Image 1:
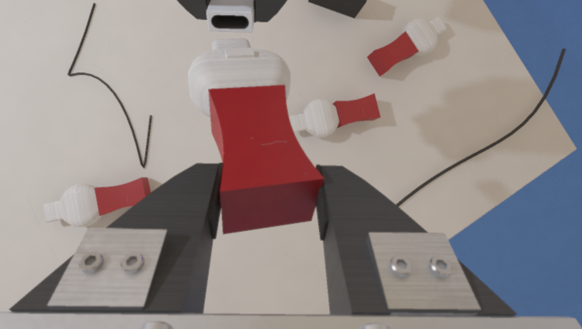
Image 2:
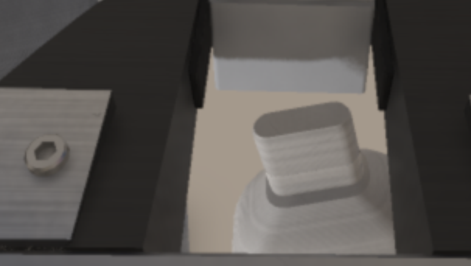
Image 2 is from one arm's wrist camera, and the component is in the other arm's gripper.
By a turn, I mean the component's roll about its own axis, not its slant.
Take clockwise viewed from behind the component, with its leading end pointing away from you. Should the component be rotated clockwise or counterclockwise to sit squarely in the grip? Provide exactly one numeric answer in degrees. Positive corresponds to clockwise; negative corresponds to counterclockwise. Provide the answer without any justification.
-3

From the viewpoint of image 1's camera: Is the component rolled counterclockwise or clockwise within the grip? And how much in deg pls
clockwise, 3°
